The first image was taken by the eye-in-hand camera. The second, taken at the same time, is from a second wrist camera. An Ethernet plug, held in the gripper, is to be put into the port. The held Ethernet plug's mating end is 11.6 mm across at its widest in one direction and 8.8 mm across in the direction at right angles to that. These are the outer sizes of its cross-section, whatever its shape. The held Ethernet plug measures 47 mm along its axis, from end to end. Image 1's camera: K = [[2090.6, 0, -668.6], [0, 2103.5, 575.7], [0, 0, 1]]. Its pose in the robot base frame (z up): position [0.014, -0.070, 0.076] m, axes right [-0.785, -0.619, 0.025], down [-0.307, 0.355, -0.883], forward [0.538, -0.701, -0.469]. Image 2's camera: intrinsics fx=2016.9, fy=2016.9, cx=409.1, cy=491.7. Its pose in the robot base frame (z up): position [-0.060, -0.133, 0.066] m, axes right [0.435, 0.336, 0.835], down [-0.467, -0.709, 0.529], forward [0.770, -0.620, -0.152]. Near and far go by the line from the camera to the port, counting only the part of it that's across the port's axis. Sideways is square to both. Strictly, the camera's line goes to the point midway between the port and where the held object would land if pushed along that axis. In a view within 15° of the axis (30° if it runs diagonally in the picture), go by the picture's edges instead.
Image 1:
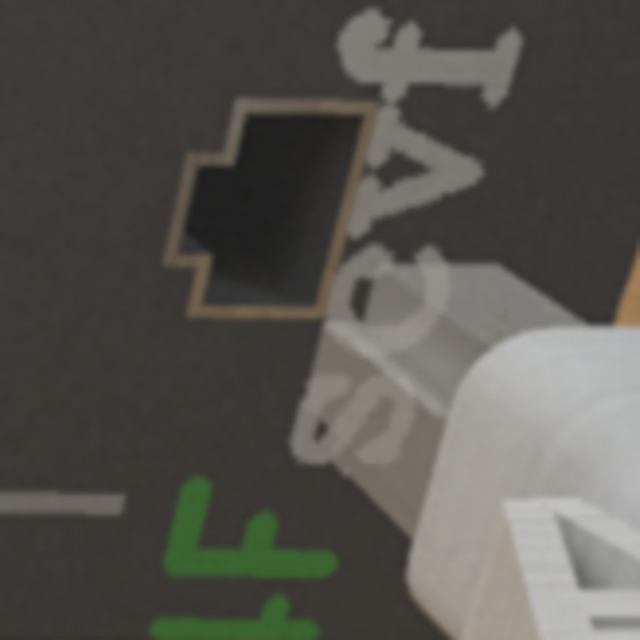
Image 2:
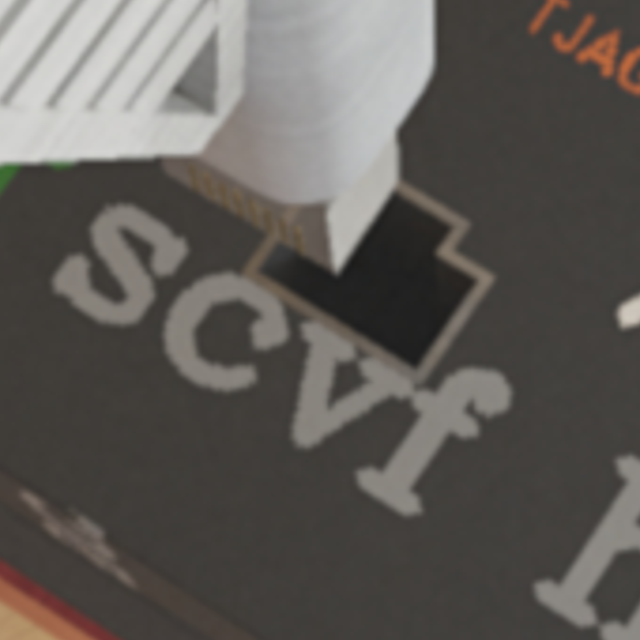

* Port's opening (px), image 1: (281, 211)
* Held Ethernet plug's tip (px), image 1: (409, 361)
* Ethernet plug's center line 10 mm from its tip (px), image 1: (499, 435)
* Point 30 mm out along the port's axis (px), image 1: (536, 406)
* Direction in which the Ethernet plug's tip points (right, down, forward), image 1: [-0.02, -0.47, 0.88]
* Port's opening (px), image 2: (367, 275)
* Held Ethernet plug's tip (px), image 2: (281, 178)
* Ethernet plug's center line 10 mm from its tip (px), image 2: (267, 100)
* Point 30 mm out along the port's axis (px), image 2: (347, 59)
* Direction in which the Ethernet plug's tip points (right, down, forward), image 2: [0.01, 0.26, 0.97]
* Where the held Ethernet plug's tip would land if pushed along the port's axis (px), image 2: (298, 270)
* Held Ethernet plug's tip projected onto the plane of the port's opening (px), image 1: (299, 272)

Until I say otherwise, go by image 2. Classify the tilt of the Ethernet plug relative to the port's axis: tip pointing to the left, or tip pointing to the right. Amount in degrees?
0 degrees

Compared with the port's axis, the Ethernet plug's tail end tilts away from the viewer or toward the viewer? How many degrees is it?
0 degrees

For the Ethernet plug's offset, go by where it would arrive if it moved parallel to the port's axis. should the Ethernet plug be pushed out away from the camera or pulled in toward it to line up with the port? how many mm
pulled in toward the camera, 1.0 mm

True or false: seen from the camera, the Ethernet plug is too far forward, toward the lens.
False

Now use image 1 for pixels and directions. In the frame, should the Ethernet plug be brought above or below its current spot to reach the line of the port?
Above

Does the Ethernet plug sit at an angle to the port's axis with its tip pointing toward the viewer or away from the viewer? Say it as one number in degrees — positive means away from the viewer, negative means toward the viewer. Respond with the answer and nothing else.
0
